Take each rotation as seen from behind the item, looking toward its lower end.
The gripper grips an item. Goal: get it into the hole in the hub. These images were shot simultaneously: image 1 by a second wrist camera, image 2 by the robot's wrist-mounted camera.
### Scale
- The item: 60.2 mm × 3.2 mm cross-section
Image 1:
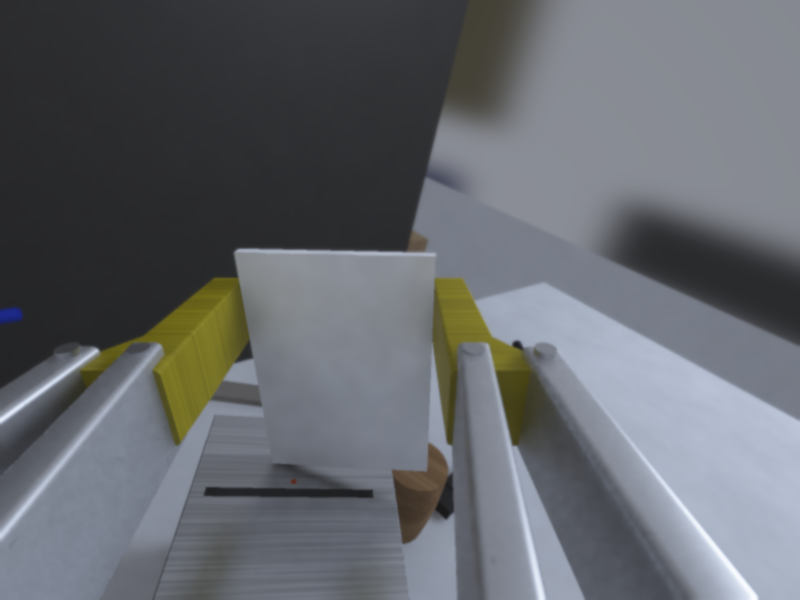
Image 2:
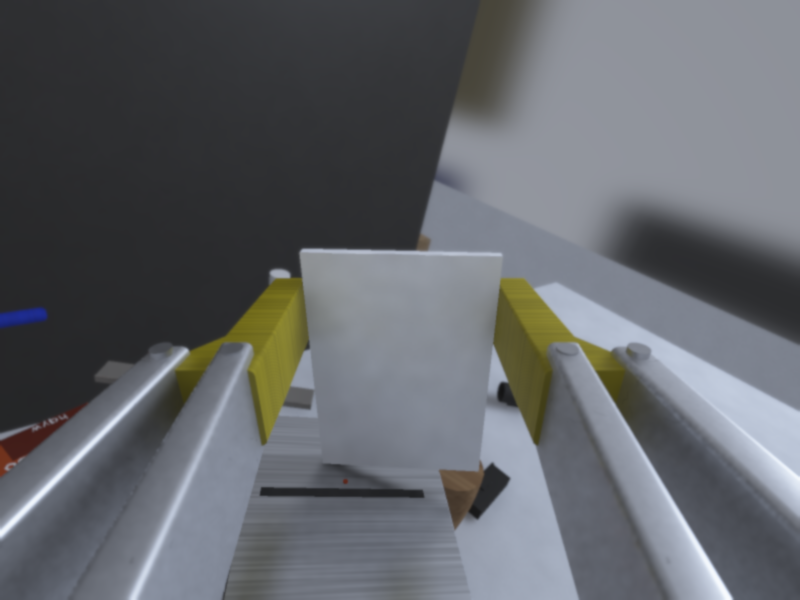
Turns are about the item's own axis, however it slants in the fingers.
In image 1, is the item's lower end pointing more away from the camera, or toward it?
Away
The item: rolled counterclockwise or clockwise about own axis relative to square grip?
Clockwise
